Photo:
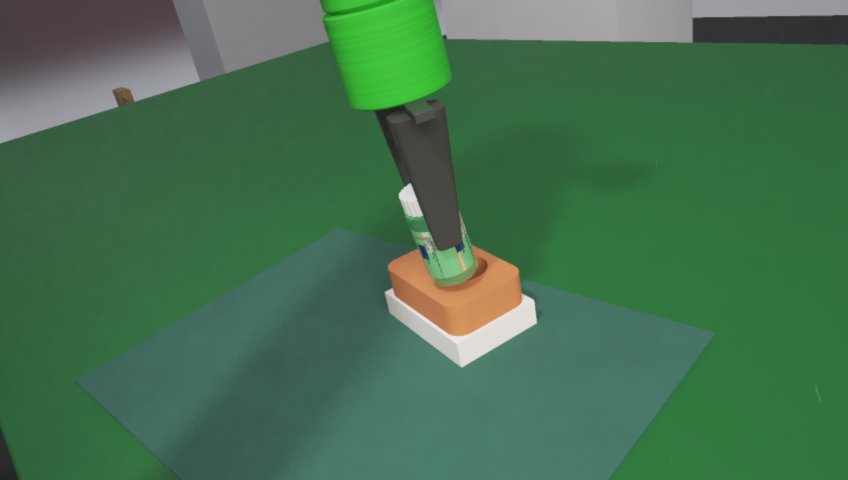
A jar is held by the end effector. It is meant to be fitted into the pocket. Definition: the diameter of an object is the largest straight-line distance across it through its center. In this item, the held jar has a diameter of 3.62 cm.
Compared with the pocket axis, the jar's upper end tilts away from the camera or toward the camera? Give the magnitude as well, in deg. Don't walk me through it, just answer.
toward, 2.0°
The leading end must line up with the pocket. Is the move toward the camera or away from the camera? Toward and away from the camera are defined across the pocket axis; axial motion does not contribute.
away
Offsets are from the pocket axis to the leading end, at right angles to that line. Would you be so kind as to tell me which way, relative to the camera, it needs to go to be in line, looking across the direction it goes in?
Away from the camera
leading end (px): [454, 273]
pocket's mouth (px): [462, 268]
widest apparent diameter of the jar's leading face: 44 px
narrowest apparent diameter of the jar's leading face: 23 px
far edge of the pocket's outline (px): [459, 255]
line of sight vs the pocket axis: 60.3°
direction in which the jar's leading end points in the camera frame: [0.32, 0.82, 0.47]
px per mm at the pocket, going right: 1.3
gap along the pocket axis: 7.8 mm
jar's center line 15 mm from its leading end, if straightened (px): [451, 255]
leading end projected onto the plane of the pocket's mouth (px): [456, 282]
